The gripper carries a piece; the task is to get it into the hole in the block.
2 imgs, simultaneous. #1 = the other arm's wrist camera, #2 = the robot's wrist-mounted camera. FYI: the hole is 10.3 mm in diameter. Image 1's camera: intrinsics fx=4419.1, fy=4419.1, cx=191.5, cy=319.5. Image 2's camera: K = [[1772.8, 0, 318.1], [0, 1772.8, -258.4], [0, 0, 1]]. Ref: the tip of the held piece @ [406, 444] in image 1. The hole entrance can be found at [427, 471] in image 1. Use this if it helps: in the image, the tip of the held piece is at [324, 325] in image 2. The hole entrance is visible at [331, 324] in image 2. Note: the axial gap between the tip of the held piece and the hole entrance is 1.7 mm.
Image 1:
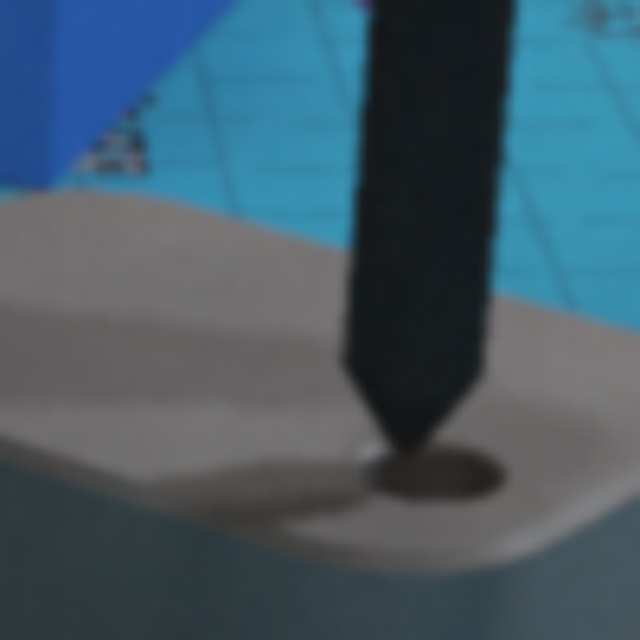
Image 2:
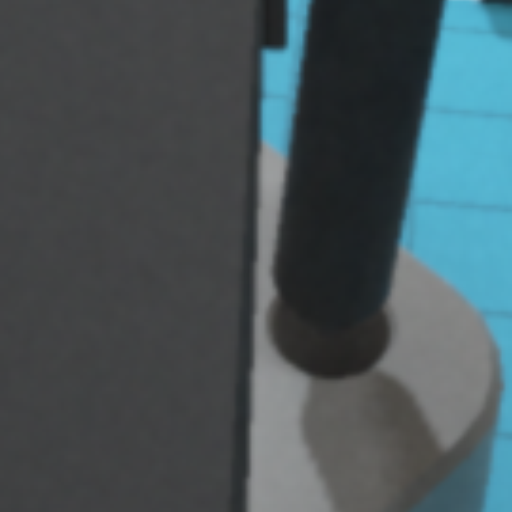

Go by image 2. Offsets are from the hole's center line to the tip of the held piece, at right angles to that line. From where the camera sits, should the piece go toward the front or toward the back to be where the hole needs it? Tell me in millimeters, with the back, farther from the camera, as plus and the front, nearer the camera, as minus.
+1.5 mm
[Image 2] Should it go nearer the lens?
No
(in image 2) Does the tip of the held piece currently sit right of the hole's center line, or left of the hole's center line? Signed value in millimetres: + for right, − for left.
-0.6
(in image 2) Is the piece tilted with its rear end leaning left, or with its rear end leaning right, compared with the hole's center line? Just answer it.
right
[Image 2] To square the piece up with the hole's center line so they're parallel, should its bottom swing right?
yes
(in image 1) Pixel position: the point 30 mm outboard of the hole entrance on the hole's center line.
[455, 60]
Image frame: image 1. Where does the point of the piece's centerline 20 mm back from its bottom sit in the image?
[428, 179]
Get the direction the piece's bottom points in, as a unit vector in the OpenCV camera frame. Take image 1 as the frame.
[-0.06, 0.91, 0.41]
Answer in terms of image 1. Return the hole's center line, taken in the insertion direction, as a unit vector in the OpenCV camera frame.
[-0.04, 0.93, 0.35]
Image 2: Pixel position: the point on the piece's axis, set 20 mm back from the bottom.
[352, 153]
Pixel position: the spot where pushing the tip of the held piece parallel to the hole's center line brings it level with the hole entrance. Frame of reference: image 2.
[323, 338]
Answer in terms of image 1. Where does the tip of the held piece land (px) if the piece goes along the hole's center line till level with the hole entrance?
[404, 467]
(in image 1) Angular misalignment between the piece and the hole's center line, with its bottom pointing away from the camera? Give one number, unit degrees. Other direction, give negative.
+3
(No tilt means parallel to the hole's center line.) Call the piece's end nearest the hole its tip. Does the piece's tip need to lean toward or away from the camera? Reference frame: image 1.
It needs to lean toward the camera.
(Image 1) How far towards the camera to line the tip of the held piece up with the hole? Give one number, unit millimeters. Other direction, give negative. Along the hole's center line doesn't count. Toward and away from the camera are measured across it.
+0.4
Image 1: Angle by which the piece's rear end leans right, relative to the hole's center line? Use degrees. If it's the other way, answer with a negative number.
+1
